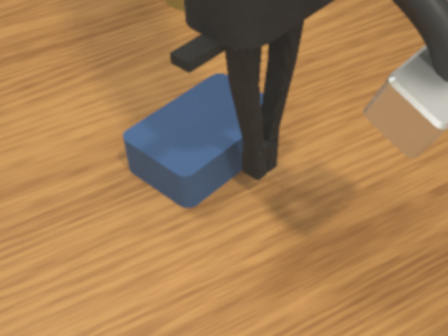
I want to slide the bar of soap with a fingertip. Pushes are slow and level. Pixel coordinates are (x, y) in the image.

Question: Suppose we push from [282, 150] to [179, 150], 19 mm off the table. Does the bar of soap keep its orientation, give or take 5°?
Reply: No.
